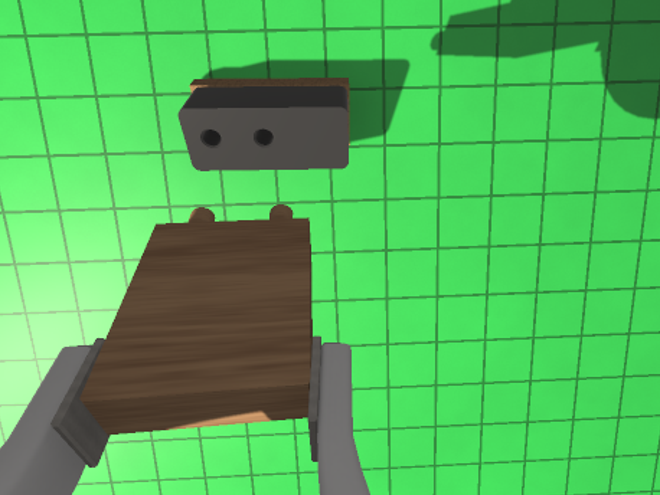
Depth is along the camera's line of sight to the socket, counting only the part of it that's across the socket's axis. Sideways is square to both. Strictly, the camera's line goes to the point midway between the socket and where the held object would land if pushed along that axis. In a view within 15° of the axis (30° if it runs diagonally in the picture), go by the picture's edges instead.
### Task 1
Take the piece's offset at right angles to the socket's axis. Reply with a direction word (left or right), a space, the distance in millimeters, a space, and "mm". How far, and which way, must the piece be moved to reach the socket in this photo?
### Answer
left 9.6 mm
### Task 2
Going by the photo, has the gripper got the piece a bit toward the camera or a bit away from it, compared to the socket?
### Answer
A bit toward the camera, 15.4 mm.
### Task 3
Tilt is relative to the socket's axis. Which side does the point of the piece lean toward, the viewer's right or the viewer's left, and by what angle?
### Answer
The viewer's left, 3°
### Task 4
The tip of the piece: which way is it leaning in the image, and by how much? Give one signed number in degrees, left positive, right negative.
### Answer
3°
